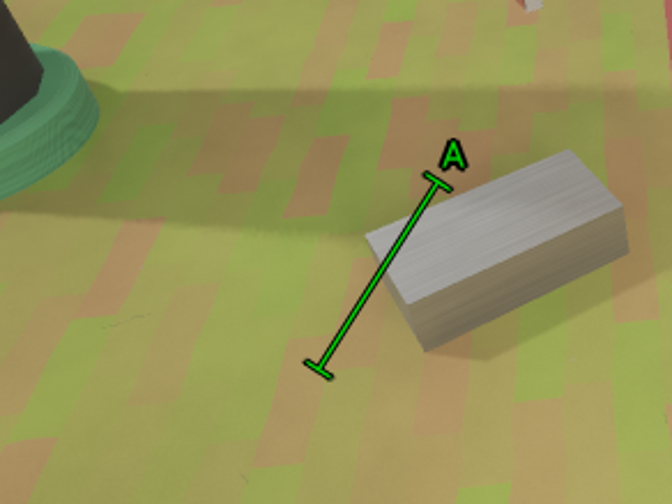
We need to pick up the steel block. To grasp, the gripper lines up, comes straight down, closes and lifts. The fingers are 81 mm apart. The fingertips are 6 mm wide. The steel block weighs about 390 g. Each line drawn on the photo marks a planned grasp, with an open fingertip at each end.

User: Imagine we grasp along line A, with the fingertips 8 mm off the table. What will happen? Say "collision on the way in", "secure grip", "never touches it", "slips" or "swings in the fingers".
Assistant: slips
